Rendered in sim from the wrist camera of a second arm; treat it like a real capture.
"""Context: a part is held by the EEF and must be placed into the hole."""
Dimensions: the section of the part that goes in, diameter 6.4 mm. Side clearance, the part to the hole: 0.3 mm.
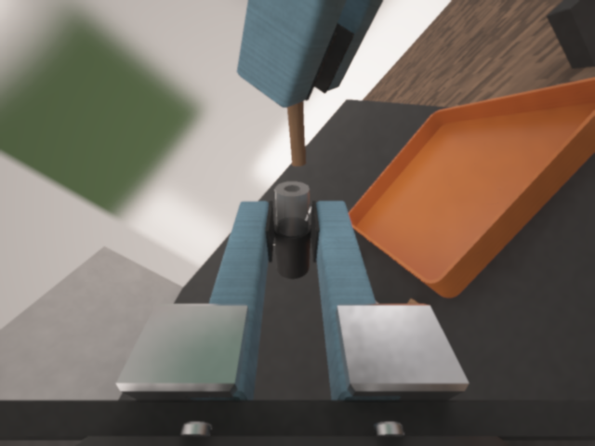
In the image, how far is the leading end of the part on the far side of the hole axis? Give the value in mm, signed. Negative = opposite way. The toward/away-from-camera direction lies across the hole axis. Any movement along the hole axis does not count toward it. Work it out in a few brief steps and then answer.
Tip at [298, 163], hole at [292, 188]
Gap along the axis ≈ 8.8 mm
Pushed straight in, it lands at [298, 182]
Its miss has a component of 6.3 px away from the camera
Scale that way ≈ 0.96 px/mm
Offset = 6.3 / 0.96 = 6.6 mm
=> 6.6
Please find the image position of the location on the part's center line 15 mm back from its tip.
[296, 127]
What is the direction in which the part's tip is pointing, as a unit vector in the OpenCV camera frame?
[0.07, 0.81, 0.58]
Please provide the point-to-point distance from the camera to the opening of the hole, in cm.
9.5 cm
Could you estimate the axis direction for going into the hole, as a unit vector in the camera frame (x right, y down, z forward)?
[0.01, 0.85, 0.52]
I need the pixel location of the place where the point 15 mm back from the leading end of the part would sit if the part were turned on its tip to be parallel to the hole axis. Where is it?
[299, 126]
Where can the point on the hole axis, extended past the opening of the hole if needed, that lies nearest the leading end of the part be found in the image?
[291, 168]
